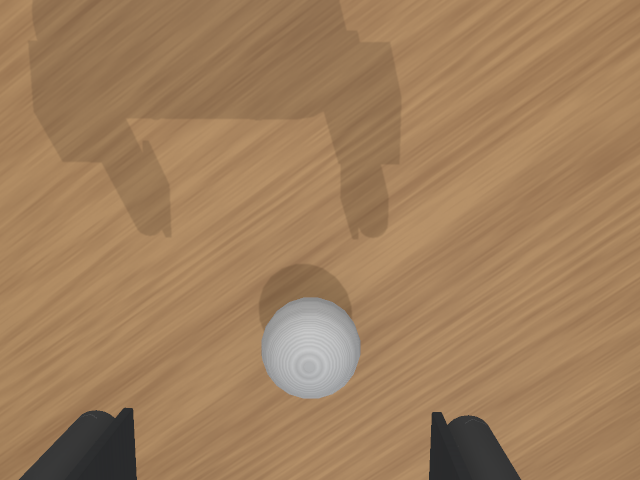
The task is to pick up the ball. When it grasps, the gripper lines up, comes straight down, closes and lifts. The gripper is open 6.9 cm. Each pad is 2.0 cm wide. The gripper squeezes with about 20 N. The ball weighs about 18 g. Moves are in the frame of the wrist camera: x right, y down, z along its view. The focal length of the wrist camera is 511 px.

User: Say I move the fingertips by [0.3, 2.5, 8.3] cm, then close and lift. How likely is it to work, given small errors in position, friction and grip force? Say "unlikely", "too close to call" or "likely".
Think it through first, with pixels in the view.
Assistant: Open fingertips: [218, 426] and [392, 428]
Their height above the table: 2.3 cm
Way in: clear.
Between the pads: nothing. They close 0.3 cm to the side of it.
Answer: unlikely

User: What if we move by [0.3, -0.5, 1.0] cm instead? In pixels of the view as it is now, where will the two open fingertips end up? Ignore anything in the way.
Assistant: [162, 413] and [433, 417]

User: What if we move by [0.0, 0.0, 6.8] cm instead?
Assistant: [202, 372] and [390, 375]

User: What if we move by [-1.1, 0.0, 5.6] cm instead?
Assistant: [161, 381] and [361, 384]

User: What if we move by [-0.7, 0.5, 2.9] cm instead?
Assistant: [148, 424] and [384, 428]

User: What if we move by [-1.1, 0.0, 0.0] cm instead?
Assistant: [89, 447] and [382, 451]
